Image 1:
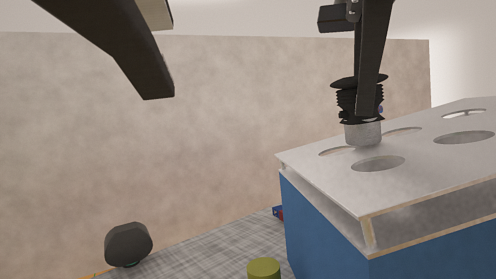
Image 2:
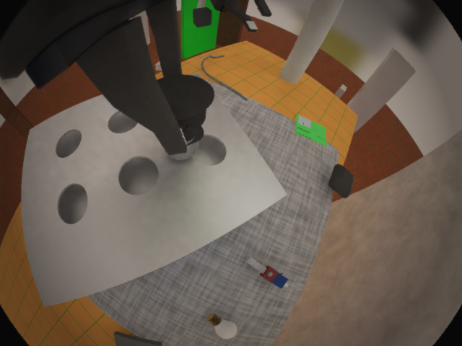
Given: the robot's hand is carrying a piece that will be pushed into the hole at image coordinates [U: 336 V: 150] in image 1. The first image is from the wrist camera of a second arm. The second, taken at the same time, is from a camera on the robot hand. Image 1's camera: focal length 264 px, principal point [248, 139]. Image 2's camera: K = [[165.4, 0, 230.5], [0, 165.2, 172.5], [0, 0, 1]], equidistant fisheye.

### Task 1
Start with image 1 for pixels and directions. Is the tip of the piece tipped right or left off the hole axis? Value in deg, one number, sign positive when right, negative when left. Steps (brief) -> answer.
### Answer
Tip at [363, 141]
50 mm back along its center line: [358, 85]
If it were straight, that would be at [350, 86]
The difference has a component of 7.7 px right
At about 1.26 px/mm, that's 7.7 / 1.26 = 6.1 mm
Its back end leans asin(6.1 / 50) = 7° that way, so its tip points left
Answer: -7

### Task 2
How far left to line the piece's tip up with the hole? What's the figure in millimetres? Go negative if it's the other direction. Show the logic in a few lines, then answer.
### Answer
Tip at [363, 141], hole at [336, 150]
Gap along the axis ≈ 3.3 mm
Pushed straight in, it lands at [364, 145]
Its miss has a component of 27.9 px right
Scale that way ≈ 1.18 px/mm
Offset = 27.9 / 1.18 = 23.6 mm
Answer: 23.6

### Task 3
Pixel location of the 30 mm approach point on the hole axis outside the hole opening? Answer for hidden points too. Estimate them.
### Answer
[329, 119]

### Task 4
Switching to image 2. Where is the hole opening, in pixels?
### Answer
[208, 149]

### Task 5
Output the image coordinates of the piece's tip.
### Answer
[181, 145]

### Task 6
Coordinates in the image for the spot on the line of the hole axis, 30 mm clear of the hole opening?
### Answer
[215, 126]

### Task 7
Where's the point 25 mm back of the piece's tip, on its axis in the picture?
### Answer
[179, 125]

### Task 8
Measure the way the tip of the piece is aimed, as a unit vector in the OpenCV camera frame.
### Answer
[-0.17, 0.47, 0.87]

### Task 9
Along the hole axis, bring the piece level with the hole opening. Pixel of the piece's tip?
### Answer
[181, 148]

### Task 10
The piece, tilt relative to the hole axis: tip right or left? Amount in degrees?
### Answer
7 deg right

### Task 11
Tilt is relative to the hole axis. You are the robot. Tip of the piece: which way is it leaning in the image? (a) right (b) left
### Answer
a
